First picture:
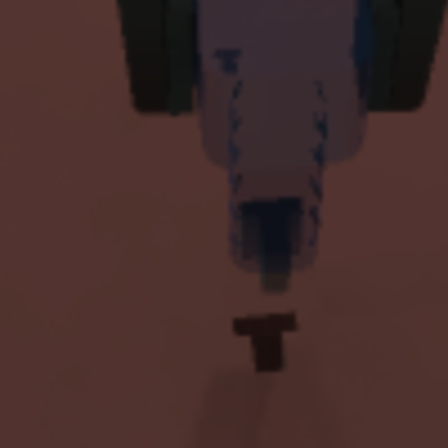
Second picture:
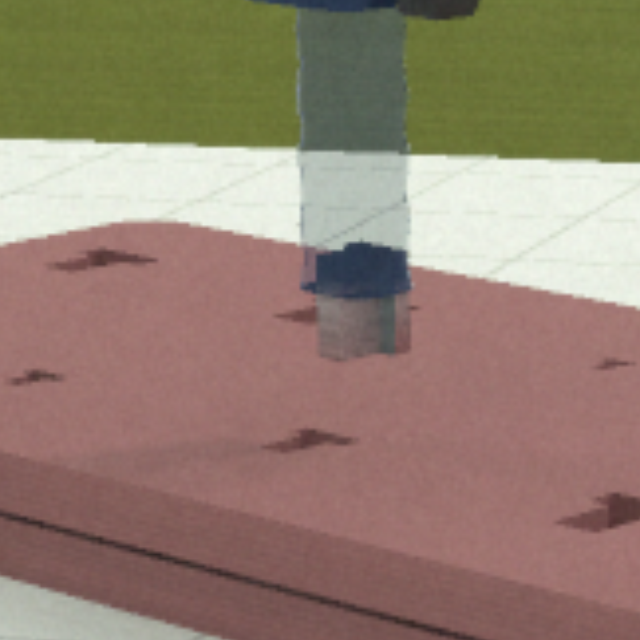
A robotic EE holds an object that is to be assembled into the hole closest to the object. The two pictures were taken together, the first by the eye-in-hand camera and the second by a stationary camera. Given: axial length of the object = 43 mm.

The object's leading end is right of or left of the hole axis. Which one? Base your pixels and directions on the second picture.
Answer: right
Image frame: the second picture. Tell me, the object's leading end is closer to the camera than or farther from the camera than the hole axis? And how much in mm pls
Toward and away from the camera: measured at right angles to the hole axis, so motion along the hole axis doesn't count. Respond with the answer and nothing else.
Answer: farther, 2.6 mm
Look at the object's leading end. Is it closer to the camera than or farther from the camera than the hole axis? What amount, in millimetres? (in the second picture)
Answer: farther, 2.6 mm
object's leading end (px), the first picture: [272, 268]
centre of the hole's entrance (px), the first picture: [267, 343]
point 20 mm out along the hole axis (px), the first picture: [271, 244]
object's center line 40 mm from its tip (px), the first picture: [281, 29]
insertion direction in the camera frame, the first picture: [0.00, 0.40, 0.92]
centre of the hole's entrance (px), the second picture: [303, 442]
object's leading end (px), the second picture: [357, 353]
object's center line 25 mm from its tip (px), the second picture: [351, 48]
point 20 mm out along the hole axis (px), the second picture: [298, 196]
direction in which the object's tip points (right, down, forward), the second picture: [0.01, 1.00, 0.09]
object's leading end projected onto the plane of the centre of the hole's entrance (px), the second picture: [359, 432]
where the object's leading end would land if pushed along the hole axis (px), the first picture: [271, 299]
